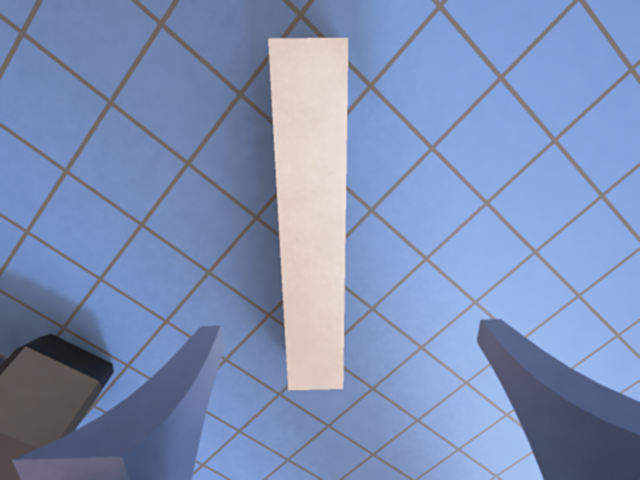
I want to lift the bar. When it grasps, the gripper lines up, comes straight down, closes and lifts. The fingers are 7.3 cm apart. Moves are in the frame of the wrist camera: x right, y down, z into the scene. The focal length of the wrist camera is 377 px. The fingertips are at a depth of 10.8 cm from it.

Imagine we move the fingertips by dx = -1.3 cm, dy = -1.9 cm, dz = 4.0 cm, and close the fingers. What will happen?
The fingers miss it, and close on air.
